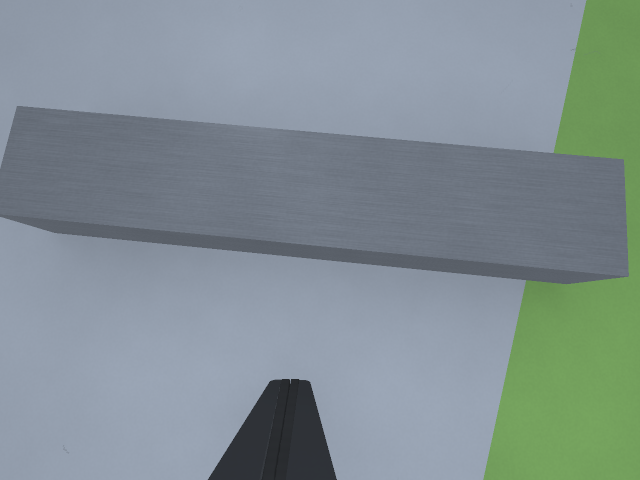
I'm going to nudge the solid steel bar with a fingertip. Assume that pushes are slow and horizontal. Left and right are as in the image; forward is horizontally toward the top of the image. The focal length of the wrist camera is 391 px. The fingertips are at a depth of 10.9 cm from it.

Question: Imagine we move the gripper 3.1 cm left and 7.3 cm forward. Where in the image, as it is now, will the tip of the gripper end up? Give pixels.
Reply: [197, 144]

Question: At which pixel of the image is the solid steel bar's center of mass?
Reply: [307, 200]

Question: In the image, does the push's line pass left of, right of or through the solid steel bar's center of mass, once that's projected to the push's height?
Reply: Left of it

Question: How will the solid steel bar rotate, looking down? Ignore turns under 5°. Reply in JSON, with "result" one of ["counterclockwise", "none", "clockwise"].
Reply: {"result": "clockwise"}

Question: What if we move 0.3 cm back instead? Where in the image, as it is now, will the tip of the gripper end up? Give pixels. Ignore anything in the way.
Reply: [290, 397]

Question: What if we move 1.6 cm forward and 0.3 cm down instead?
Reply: [292, 329]

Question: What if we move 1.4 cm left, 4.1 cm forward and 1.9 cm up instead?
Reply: [230, 227]
